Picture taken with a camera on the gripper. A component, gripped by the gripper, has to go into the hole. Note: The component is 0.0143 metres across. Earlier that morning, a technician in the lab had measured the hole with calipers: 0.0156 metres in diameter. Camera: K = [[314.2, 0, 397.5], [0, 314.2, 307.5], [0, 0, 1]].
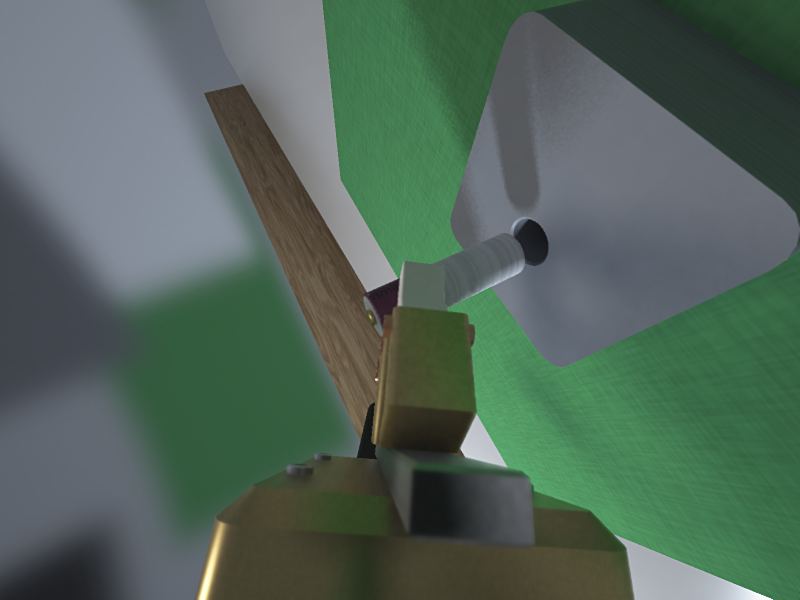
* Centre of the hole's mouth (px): (528, 242)
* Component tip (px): (509, 253)
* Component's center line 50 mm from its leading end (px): (373, 316)
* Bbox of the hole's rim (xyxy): [511, 219, 546, 263]
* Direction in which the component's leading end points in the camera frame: [0.88, -0.41, 0.25]
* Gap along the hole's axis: 0.0087 m
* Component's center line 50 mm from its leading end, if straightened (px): (373, 316)
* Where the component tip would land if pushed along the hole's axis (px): (529, 244)
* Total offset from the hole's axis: 0.0009 m
